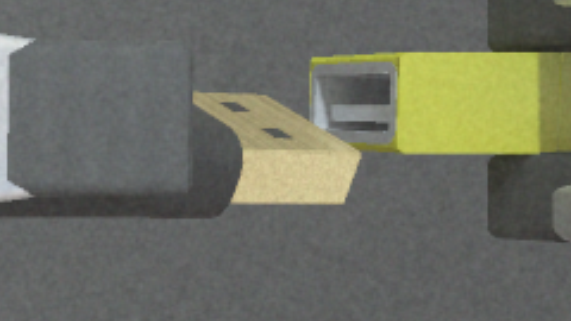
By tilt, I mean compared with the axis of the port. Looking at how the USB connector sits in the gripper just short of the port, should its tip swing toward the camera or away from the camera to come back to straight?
Its tip should swing 16° toward the camera.
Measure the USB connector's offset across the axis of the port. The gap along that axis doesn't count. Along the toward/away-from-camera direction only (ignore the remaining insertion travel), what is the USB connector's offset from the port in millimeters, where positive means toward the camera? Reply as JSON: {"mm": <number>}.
{"mm": 5.1}
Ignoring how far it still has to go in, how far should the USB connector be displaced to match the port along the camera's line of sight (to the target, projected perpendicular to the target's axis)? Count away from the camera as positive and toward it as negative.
+5.1 mm
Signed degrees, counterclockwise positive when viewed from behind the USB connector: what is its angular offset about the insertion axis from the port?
-22
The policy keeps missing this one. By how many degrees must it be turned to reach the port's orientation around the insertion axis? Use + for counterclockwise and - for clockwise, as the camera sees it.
22°
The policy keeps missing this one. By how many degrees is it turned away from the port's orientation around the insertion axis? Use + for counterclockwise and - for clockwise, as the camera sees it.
-22°
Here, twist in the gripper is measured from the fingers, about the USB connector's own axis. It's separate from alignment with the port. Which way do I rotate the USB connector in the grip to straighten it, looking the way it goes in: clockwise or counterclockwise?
counterclockwise
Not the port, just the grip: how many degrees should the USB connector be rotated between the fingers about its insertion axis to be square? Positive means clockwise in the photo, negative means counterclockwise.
-24°
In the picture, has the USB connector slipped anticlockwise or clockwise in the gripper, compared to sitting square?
clockwise
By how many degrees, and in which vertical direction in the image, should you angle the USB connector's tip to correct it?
2° up
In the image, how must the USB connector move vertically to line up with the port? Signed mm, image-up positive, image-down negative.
+3.7 mm
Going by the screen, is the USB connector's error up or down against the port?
The error is down on the screen.
